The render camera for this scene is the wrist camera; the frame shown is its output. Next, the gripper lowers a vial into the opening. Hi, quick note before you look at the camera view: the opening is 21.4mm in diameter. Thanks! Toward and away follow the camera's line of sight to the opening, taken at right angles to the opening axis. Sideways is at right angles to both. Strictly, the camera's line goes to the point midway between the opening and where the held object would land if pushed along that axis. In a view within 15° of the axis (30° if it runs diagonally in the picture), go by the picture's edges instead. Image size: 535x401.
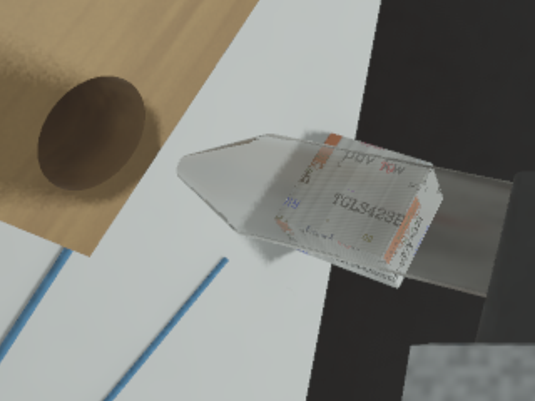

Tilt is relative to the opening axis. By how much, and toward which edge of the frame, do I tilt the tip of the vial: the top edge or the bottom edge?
5° toward the top edge
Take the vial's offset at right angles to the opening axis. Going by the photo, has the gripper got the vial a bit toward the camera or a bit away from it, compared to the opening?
A bit away from the camera, 19 mm.
